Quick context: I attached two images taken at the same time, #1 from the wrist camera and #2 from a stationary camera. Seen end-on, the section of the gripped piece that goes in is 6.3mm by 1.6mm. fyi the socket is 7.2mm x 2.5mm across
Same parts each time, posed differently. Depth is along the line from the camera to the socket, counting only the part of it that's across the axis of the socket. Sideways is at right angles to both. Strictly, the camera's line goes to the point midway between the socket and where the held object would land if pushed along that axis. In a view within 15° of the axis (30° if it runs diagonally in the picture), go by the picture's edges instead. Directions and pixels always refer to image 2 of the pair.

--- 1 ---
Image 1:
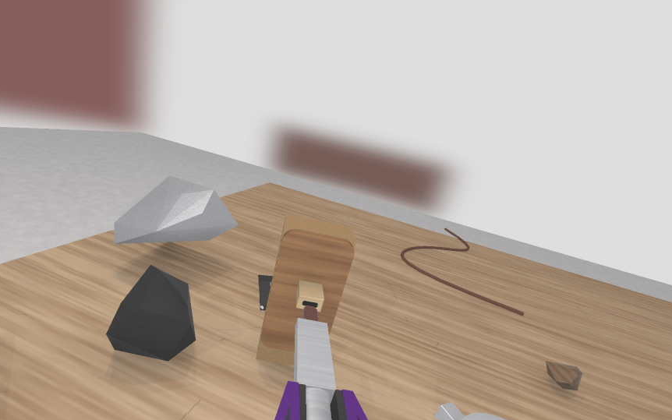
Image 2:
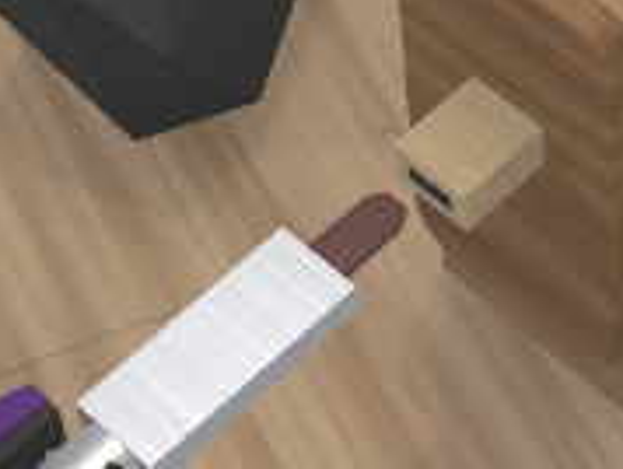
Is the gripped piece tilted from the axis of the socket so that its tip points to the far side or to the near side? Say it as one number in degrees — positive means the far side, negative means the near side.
0

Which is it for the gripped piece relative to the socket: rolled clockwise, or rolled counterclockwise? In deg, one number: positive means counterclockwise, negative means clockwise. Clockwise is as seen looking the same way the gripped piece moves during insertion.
-1

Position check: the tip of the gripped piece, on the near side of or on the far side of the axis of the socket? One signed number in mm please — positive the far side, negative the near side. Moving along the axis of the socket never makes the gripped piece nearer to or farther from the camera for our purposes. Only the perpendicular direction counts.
-1
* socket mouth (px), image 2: (429, 188)

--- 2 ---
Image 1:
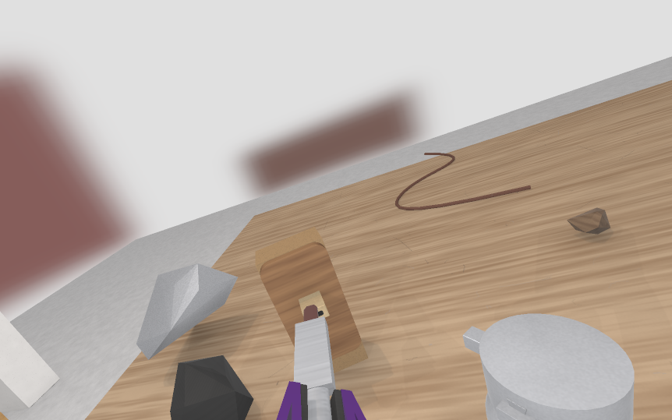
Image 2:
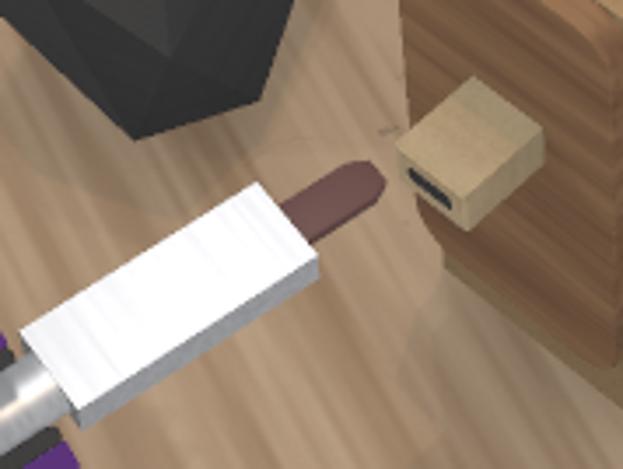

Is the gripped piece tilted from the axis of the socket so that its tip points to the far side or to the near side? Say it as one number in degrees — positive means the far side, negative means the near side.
-5

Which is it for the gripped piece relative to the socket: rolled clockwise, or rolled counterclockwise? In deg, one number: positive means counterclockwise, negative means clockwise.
-3

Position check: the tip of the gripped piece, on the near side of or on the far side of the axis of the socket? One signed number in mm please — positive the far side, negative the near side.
-9
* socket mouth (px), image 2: (429, 188)
